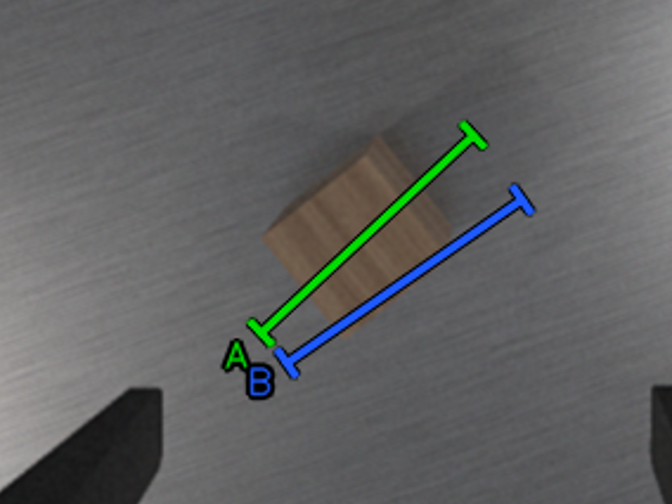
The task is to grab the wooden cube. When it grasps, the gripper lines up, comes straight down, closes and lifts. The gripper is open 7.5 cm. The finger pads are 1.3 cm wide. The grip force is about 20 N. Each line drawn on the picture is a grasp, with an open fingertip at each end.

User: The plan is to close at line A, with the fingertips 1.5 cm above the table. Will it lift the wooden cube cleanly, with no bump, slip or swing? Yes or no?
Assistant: Yes
